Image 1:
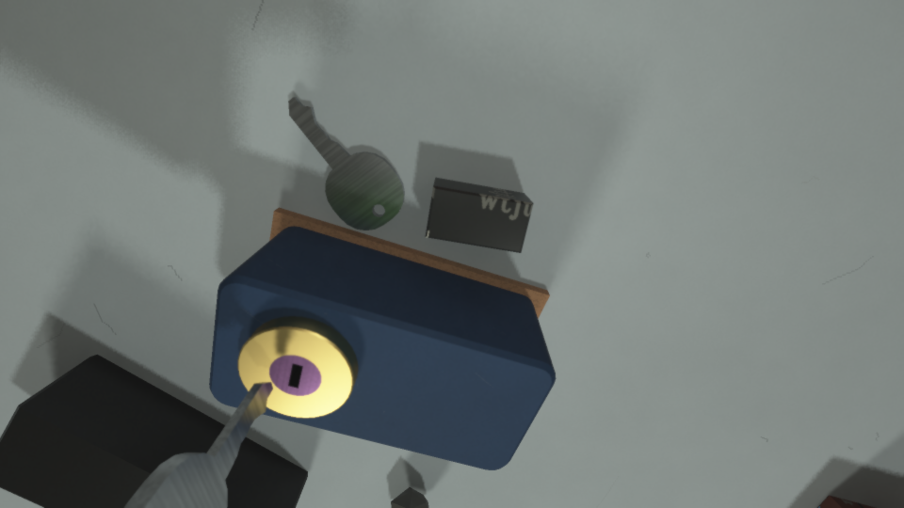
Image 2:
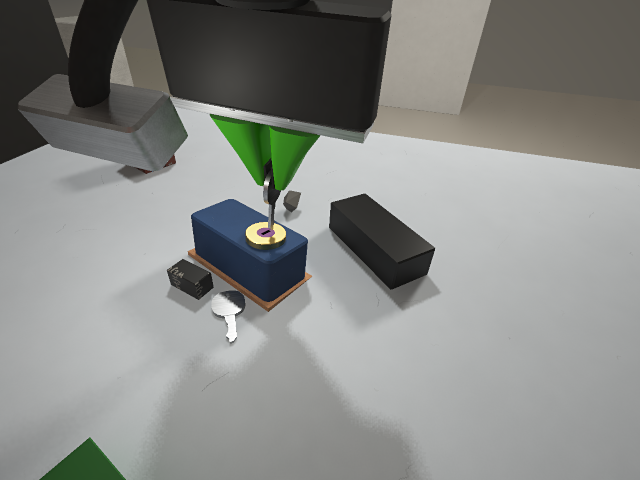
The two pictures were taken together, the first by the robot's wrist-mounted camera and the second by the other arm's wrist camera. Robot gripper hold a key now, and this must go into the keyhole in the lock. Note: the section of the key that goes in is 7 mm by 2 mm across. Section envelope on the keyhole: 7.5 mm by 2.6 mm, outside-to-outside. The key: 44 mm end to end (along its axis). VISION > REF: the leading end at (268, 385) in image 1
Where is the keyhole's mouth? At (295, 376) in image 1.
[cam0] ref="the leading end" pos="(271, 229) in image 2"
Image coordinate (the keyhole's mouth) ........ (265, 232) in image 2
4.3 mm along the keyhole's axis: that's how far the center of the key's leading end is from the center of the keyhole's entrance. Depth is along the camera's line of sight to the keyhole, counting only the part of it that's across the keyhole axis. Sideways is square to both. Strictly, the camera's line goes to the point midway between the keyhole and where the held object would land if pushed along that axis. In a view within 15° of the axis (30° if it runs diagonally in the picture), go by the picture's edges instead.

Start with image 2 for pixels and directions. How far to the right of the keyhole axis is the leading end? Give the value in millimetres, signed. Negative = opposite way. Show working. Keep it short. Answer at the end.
Leading end at (271, 229), keyhole at (265, 232)
Gap along the axis ≈ 4.3 mm
Pushed straight in, it lands at (271, 234)
Its miss has a component of 5.4 px to the right
Scale that way ≈ 1.43 px/mm
Offset = 5.4 / 1.43 = 3.8 mm
Answer: +3.8

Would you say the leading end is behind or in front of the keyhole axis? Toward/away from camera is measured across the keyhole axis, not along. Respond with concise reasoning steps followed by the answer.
Image 2: leading end at (271, 229), keyhole at (265, 232)
Image 1: leading end at (268, 385), keyhole at (295, 376)
Let g be the gap along the axis, d the offset away from image 2's camera, and s the offset to the right in image 2
s ≈ 3.7 mm
In image 2 it looks 2.0 mm out along the axis: 0.84 g + 0.55 d = 2.0
In image 1 it looks -4.5 mm across the axis (right is positive): 0.85 d - 0.53 s = -4.5
Solving: g = 4.3 mm, d = -3.0 mm
Answer: In front

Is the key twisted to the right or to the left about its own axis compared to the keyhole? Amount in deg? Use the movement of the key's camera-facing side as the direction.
20° right

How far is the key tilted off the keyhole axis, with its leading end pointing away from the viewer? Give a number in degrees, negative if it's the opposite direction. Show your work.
If it were straight, the key would be seen about 57° from end-on
It's seen about 58° from end-on
Its back end leans 58 - 57 = 1° away from the viewer, so its leading end points toward the viewer
Answer: -1

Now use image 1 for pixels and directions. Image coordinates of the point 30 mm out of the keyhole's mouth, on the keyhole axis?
(228, 494)

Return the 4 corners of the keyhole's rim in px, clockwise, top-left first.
(292, 363), (303, 366), (298, 388), (288, 385)

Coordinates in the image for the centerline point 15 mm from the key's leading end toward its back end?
(233, 440)

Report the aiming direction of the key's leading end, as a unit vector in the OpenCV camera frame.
[0.04, -0.43, 0.90]

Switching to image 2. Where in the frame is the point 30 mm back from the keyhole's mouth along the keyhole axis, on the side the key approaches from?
(266, 194)

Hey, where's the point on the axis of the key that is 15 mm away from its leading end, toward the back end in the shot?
(272, 210)

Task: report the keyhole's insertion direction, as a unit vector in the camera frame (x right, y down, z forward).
[-0.09, 0.83, 0.55]

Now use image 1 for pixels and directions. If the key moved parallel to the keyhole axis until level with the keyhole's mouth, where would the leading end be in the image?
(276, 372)
